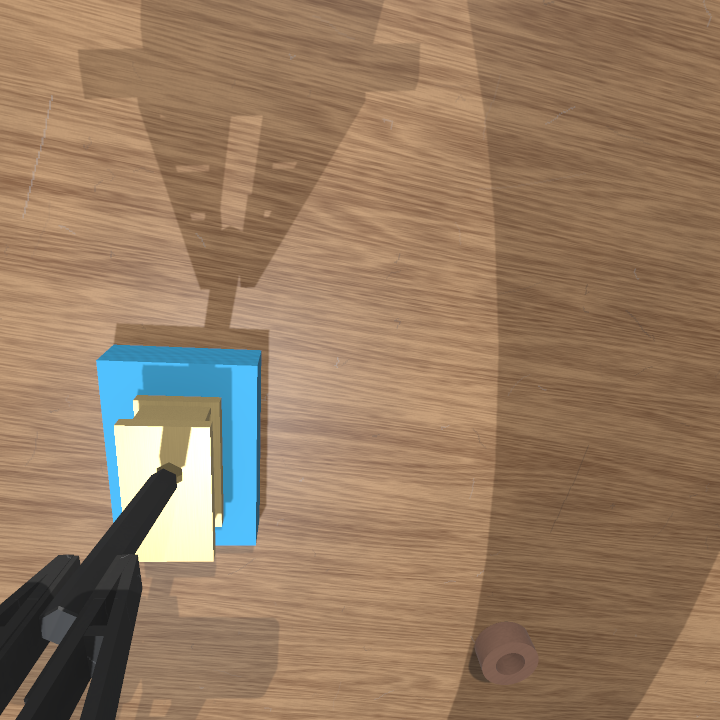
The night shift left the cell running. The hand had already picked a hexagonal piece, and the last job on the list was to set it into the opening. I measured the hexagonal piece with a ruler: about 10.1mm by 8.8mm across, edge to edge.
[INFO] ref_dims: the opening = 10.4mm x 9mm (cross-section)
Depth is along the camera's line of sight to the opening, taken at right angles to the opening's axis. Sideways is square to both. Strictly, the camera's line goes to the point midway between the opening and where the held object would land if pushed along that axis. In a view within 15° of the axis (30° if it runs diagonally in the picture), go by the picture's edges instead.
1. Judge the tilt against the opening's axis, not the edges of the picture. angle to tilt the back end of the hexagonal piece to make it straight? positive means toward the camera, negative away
-8°

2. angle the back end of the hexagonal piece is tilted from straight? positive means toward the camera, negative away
+8°

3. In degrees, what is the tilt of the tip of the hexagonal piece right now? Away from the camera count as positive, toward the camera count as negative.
+8°

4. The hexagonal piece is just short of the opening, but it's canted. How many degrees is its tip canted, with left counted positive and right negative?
-5°

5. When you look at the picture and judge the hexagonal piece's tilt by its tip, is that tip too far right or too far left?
The tip is too far right.

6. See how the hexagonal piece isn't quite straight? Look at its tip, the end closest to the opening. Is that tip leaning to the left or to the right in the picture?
Right

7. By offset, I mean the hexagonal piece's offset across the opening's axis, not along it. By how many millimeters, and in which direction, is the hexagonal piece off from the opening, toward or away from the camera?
2 mm toward the camera

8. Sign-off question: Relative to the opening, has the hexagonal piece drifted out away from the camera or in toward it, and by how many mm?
In toward the camera, 2 mm
